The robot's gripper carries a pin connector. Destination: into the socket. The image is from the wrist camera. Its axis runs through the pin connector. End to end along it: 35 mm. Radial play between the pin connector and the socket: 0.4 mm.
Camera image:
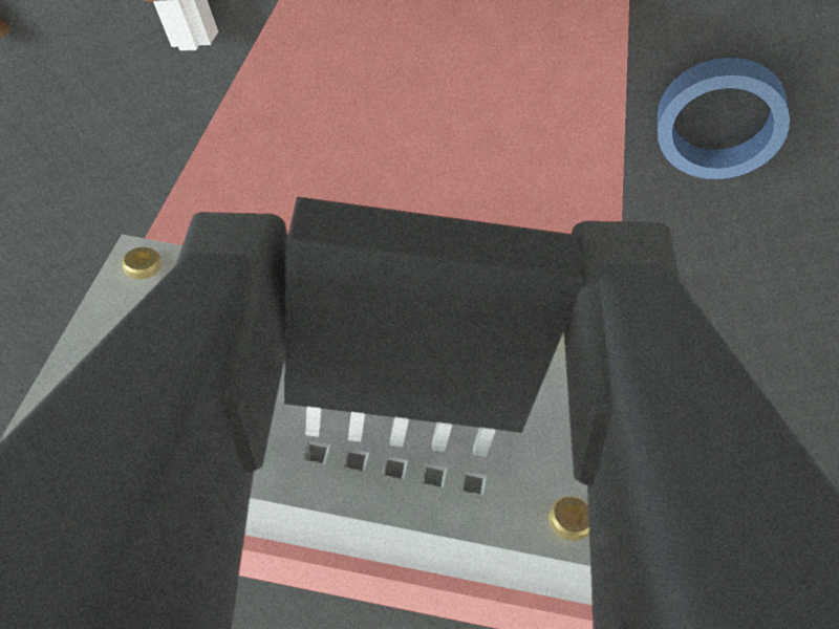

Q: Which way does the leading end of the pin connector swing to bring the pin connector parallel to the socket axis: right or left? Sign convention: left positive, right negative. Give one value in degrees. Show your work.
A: Leading end at x=396, y=440
30 mm back along its center line: x=431, y=272
If it were straight, that would be at x=415, y=269
The difference has a component of 16.3 px right
At about 10.65 px/mm, that's 16.3 / 10.65 = 1.5 mm
Its tail end leans asin(1.5 / 30) = 3° that way, so its leading end points left
Final answer: -3
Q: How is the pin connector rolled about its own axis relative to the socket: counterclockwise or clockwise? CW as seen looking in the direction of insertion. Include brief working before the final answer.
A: Across its leading end, its midline runs from x=306, y=429 to x=485, y=451
Matched to the socket, that would run from x=308, y=420 to x=485, y=460
So it's rolled about 7° counterclockwise
Final answer: counterclockwise
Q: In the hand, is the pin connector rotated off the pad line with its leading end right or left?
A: left
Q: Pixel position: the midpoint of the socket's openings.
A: x=394, y=467
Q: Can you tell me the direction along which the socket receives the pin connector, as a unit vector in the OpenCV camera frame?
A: [-0.08, 0.64, 0.76]
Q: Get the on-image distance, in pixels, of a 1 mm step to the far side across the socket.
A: 6.9
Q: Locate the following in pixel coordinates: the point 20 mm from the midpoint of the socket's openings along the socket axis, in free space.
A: x=404, y=373
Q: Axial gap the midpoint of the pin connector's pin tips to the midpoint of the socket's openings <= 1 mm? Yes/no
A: no
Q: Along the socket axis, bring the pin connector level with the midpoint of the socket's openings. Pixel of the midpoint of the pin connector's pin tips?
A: x=393, y=468
